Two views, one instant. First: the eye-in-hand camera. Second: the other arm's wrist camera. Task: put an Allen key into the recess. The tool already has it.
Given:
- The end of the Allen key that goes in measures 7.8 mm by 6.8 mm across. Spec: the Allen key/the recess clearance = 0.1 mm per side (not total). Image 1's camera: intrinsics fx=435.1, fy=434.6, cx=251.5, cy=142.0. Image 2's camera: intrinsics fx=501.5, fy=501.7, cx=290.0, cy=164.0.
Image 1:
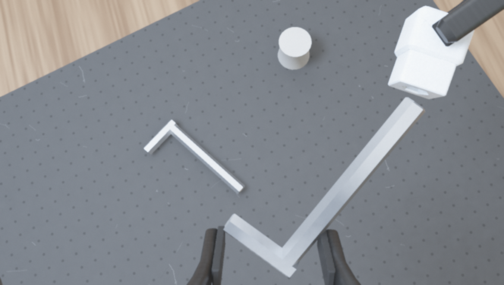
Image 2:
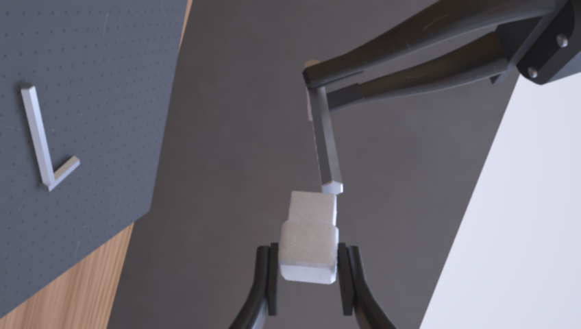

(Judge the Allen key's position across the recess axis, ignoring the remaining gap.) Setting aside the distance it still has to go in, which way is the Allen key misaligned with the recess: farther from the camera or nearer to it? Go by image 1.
Nearer
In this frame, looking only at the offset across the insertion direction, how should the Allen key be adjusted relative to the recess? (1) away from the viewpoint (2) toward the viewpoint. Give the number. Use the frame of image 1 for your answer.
1
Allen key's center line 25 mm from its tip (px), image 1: [366, 163]
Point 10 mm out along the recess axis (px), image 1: [405, 119]
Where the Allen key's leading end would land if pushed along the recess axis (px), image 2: [331, 203]
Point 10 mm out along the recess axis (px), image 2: [317, 175]
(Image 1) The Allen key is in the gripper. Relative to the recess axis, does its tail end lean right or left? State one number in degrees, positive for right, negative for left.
-20
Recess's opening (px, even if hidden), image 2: [314, 201]
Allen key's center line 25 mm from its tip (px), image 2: [324, 140]
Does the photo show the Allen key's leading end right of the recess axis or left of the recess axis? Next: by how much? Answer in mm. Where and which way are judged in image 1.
2 mm right
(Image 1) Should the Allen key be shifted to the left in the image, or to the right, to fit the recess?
It should be shifted to the left.
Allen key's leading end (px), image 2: [332, 189]
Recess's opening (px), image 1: [415, 90]
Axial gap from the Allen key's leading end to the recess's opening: 5 mm
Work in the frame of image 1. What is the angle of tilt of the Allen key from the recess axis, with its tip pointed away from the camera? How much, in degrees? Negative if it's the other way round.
-6
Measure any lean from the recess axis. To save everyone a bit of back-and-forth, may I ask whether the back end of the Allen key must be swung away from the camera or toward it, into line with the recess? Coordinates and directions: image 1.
Toward
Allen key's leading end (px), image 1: [416, 103]
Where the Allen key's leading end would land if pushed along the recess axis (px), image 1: [421, 89]
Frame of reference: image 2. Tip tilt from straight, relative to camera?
19° toward the camera.
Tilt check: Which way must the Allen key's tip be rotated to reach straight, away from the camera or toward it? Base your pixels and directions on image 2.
The tip must be rotated 19° away from the camera.
